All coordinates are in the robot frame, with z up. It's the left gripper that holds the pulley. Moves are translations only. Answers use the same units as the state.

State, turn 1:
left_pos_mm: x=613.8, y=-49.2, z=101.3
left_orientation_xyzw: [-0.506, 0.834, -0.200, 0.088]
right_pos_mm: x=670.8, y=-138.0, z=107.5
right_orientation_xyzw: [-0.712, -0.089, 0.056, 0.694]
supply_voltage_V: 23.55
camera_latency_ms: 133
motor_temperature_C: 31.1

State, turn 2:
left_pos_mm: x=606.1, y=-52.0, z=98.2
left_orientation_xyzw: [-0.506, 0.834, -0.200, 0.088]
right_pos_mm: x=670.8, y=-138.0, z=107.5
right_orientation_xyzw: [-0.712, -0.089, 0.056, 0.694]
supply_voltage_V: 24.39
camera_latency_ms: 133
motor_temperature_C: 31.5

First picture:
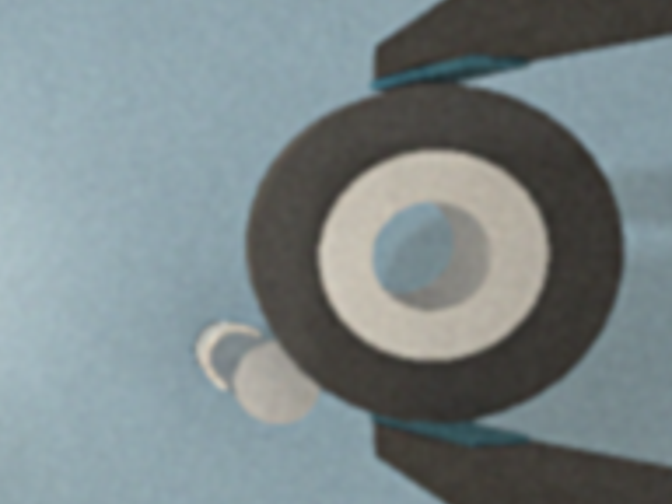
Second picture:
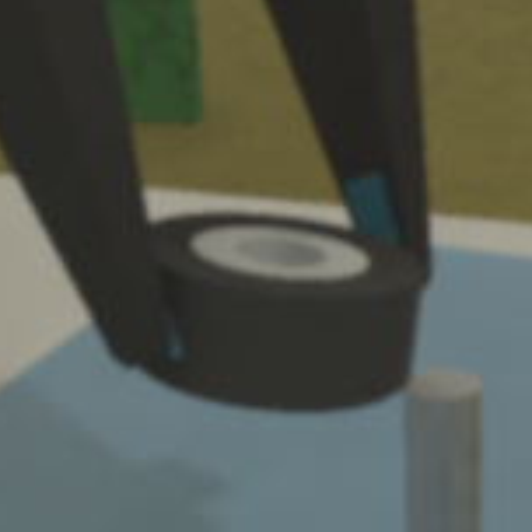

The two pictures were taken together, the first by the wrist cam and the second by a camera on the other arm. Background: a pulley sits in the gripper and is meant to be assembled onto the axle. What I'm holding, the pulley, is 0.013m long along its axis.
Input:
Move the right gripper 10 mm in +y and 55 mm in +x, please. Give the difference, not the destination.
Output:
x=55.0, y=10.0, z=0.0
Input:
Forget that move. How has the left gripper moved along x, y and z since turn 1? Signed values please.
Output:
x=-7.7, y=-2.8, z=-3.1
